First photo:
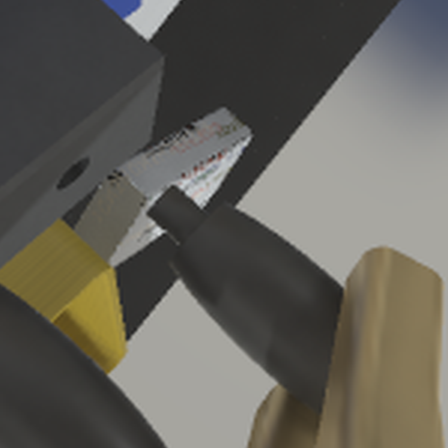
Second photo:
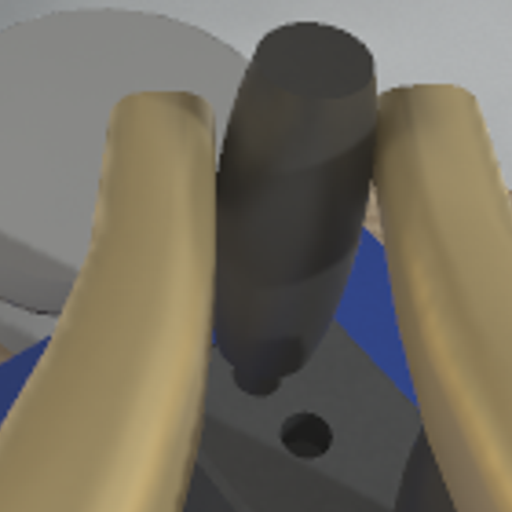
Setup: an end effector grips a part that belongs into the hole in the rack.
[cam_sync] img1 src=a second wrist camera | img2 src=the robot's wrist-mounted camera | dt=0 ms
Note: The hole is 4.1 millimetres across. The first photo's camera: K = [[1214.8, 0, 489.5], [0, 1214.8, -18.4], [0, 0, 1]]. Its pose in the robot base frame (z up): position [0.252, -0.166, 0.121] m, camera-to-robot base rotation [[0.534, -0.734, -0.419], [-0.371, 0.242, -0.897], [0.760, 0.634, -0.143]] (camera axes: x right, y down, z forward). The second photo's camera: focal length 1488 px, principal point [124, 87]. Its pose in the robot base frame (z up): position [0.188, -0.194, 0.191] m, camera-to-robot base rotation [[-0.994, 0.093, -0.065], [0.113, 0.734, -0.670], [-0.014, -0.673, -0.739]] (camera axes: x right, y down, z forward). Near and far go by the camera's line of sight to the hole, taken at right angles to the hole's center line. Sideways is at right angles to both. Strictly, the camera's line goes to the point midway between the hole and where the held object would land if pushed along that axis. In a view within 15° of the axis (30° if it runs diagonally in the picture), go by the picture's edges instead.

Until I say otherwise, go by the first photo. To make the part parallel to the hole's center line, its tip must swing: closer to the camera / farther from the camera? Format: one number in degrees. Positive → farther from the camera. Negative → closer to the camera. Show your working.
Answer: If it were straight, the part would be seen about 77° from end-on
It's seen about 84° from end-on
Its rear end leans 84 - 77 = 7° farther from the camera, so its tip points closer to the camera
Answer: 7
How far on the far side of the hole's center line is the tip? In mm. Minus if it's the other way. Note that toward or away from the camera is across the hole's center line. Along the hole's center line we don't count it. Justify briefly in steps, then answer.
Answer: The first photo: tip at [160, 198], hole at [73, 173]
The second photo: tip at [257, 377], hole at [306, 435]
Let g be the gap along the axis, d the offset away from the first photo's camera, and s the offset downward in the first photo
s ≈ -3.6 mm
In the first photo it looks 7.3 mm out along the axis: 0.96 g + 0.28 d = 7.3
In the second photo it looks 3.5 mm out along the axis: 0.5 g + 0.79 d - 0.36 s = 3.5
Solving: g = 8.3 mm, d = -2.5 mm
Answer: -2.5
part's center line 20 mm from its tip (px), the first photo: [320, 342]
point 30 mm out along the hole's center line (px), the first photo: [306, 389]
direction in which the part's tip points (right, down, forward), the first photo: [-0.75, -0.66, 0.02]
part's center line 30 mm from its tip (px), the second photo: [312, 74]
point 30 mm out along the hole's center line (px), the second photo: [341, 200]
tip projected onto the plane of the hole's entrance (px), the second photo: [251, 432]
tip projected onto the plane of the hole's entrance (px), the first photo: [96, 140]
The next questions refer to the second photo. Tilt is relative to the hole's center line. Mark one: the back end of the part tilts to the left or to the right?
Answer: right
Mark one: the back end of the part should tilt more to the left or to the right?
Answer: left
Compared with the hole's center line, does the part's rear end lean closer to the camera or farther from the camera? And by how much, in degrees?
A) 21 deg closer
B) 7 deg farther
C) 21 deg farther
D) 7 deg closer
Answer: B
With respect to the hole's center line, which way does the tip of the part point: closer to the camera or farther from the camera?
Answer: closer
